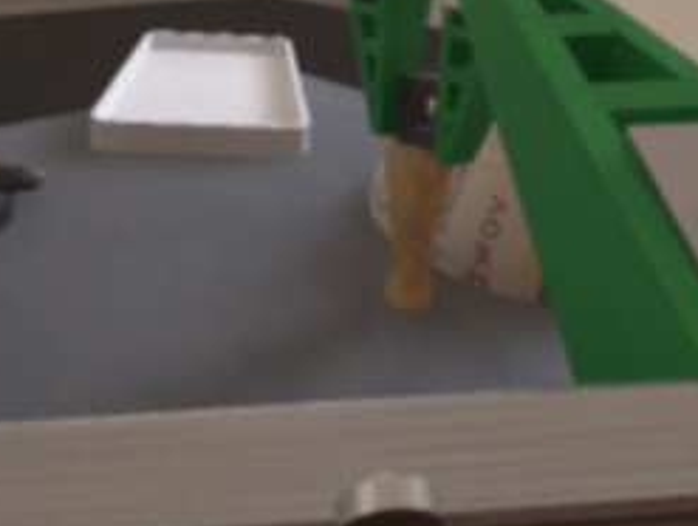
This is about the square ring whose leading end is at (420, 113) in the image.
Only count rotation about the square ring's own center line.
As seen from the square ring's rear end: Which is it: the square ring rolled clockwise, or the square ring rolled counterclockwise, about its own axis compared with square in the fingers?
Clockwise
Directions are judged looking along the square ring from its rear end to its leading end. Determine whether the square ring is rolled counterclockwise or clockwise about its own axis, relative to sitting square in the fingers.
Clockwise
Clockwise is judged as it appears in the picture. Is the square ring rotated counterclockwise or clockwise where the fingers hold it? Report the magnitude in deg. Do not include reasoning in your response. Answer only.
Counterclockwise, 8 degrees
